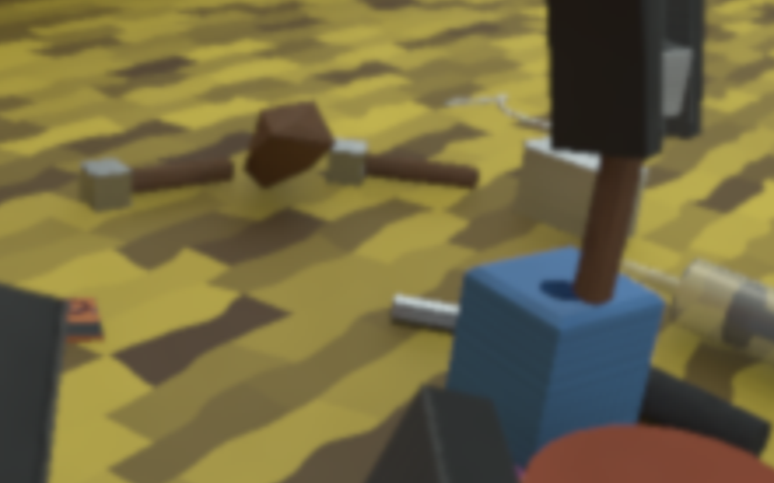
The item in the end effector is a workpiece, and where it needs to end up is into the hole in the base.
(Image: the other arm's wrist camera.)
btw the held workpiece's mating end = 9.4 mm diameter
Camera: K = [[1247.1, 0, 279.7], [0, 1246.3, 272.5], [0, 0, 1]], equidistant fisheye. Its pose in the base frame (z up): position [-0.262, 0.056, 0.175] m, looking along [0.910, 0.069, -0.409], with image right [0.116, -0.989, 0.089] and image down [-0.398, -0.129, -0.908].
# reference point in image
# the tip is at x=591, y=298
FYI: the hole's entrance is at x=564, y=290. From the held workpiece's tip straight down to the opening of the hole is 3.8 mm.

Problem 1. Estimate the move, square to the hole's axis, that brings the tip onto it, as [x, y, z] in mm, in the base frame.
[11.6, 4.3, 0.0]
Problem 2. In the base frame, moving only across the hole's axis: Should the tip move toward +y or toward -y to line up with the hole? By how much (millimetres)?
4.3 mm +y
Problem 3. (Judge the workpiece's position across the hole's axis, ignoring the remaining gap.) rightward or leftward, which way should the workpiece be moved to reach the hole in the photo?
leftward
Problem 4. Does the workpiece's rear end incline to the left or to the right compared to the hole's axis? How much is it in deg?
1° right
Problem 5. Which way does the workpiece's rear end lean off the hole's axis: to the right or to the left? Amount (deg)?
1° right
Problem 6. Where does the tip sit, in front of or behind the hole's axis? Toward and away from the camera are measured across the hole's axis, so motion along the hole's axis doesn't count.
in front
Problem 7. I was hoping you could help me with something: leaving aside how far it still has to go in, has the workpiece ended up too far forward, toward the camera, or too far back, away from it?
forward
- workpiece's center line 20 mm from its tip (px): x=609, y=215
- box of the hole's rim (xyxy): [538, 279, 589, 301]
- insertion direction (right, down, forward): [-0.09, 0.91, 0.41]
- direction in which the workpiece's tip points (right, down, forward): [-0.09, 0.88, 0.46]
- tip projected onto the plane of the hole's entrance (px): x=588, y=314
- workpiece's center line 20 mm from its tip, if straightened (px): x=608, y=213
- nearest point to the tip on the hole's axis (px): x=567, y=275
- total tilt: 3°
